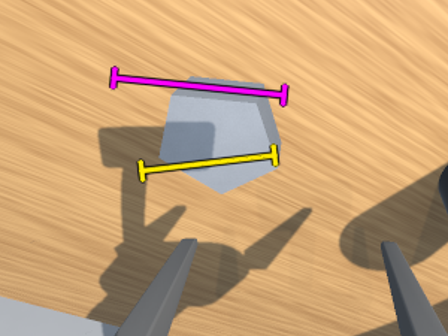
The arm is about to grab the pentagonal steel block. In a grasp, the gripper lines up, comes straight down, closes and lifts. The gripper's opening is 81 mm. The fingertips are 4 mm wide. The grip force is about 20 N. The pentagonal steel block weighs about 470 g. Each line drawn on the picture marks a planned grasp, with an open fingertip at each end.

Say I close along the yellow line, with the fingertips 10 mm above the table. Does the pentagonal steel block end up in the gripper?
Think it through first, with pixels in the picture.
Open fingertips: [141, 170] and [274, 155]
Way in: a finger hits the pentagonal steel block at [271, 168].
Answer: No.
